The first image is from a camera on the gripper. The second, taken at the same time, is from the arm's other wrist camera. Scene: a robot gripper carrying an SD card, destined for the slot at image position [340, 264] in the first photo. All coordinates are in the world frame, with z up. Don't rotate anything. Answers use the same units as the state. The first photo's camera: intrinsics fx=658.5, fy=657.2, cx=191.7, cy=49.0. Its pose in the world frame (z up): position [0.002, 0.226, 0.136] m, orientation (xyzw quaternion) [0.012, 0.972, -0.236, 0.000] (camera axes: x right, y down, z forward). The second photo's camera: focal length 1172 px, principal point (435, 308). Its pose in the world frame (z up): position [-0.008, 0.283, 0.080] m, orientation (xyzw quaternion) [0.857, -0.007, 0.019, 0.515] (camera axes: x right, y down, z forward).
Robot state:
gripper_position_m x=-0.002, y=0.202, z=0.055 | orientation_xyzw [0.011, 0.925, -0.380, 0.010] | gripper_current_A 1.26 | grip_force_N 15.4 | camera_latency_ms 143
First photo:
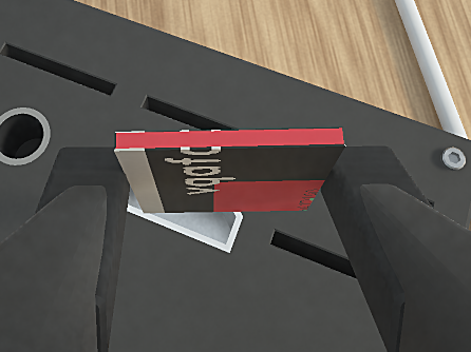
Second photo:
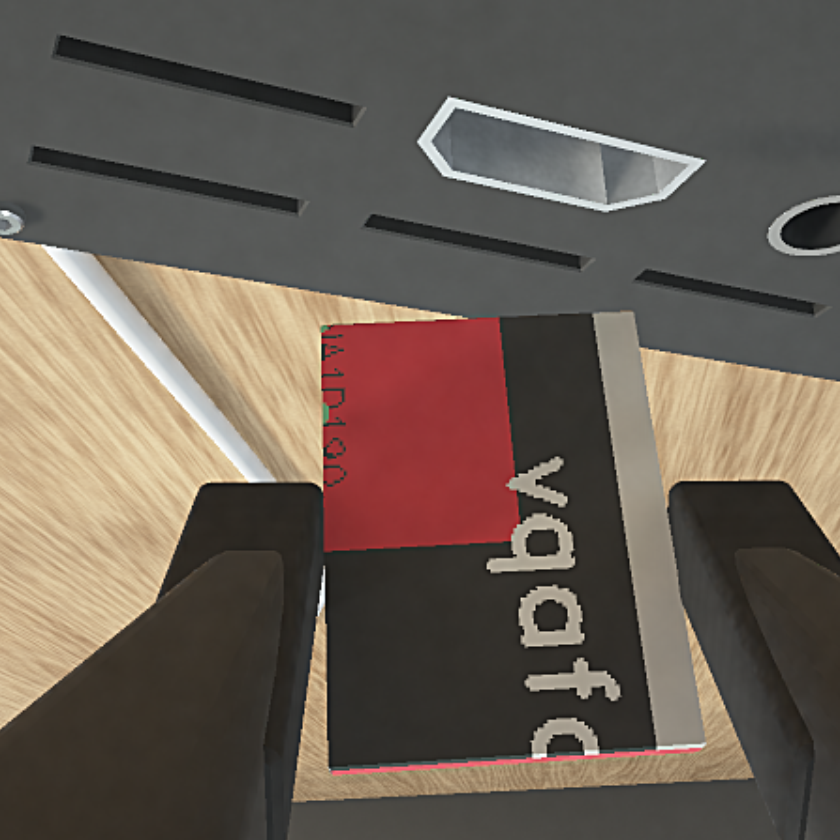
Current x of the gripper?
-0.002 m
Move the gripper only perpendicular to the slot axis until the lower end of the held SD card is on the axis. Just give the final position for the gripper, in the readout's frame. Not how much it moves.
x=-0.022, y=0.208, z=0.055
